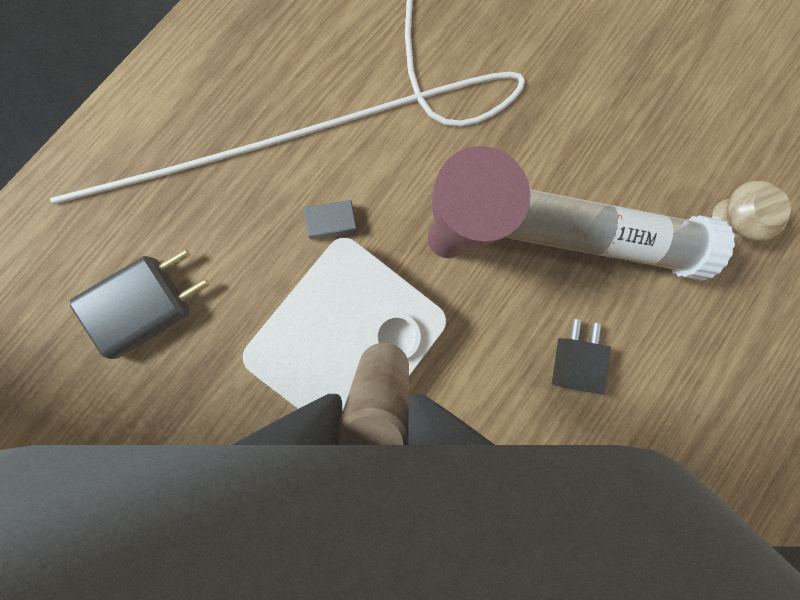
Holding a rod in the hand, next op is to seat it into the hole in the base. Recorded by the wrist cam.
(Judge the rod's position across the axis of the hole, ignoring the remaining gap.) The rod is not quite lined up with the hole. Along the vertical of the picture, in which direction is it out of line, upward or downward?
Downward

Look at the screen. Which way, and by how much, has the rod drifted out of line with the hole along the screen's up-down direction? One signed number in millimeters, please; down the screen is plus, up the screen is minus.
+9 mm

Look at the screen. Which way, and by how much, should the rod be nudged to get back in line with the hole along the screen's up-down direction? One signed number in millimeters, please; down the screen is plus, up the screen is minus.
-9 mm

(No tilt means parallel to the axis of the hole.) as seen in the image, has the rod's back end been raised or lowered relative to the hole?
it's been lowered.

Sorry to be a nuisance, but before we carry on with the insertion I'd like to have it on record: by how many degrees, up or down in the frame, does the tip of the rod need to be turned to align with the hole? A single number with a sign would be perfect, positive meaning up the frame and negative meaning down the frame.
-17°

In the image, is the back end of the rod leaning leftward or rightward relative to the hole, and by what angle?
Leftward, 5°

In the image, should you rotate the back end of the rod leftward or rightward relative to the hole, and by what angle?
Rightward, 5°

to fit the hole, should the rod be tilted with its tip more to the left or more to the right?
left

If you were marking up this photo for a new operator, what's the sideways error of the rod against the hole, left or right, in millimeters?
Left, 8 mm

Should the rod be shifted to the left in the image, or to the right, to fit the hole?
It should be shifted to the right.
